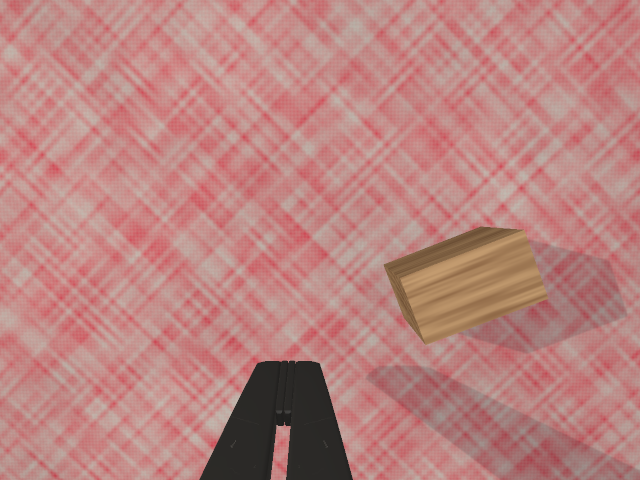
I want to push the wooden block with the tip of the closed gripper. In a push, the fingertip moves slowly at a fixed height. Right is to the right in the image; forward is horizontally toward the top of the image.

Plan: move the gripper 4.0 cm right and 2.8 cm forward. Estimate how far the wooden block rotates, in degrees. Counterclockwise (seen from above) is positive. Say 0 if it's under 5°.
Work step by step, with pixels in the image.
The push goes from (289, 367) to (422, 277).
In the image, it goes mostly right.
The center of mass is at (456, 279). Projected to the push's height, it's at (467, 285).
The push's line passes above the center of mass.
Pushing right, above the center of mass, turns it clockwise.
Answer: -14
